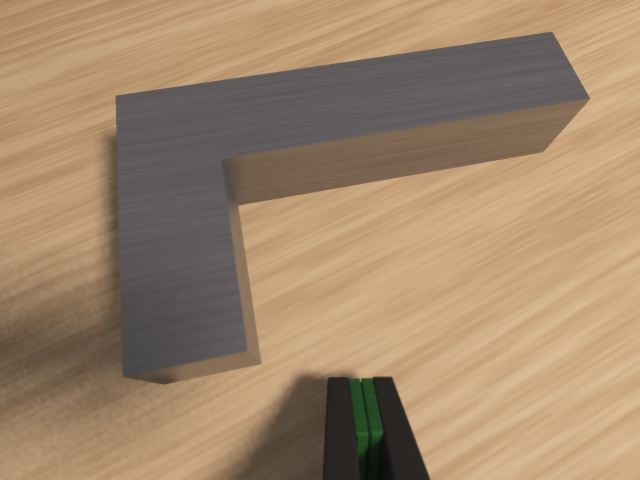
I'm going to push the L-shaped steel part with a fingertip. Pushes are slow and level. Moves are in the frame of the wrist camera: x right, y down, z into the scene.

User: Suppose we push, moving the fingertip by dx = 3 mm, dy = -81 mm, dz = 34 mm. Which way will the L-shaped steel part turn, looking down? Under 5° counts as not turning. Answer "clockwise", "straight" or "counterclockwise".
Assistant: counterclockwise

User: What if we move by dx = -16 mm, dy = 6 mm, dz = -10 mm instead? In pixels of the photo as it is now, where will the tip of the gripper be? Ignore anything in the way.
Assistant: (284, 463)
